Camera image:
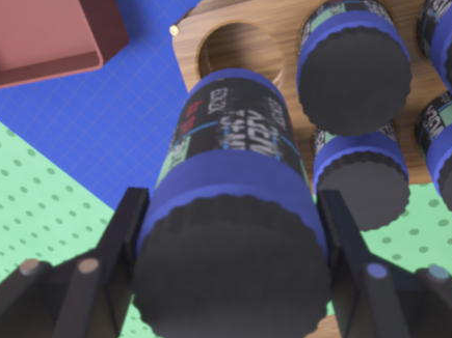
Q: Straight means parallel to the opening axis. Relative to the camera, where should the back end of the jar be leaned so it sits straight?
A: Away from the camera
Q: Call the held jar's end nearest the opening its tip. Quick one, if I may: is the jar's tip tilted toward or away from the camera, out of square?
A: Away
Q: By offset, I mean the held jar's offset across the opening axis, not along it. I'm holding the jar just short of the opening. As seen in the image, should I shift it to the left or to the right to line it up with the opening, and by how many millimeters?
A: To the left, 9 mm
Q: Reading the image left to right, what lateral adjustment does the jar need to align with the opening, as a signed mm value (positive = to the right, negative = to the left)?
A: -9 mm
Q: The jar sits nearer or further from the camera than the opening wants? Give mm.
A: Nearer, 3 mm.
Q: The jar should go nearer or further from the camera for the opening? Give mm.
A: Further, 3 mm.
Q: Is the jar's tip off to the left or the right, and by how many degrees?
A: The left, 7°
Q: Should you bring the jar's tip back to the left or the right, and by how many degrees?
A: The right, 7°
